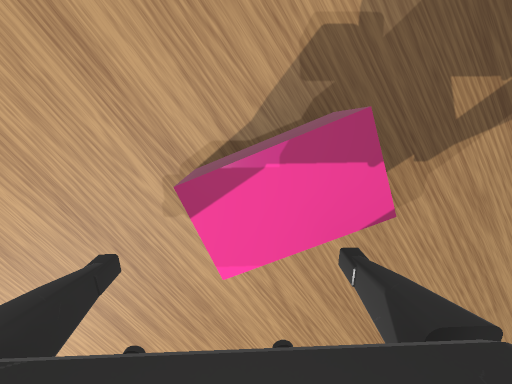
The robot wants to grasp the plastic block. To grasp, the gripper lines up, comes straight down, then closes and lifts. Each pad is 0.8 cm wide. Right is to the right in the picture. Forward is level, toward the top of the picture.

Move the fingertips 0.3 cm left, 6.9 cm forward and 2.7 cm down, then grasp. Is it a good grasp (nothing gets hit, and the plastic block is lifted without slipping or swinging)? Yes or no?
No

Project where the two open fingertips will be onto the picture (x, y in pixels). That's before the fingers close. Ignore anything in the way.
(118, 118) and (326, 116)

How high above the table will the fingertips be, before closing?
2.2 cm

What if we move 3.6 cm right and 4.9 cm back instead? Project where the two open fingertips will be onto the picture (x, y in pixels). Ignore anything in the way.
(201, 337) and (391, 330)

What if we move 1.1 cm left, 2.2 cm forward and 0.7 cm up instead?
(78, 229) and (325, 223)

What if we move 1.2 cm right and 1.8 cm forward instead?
(140, 229) and (367, 223)
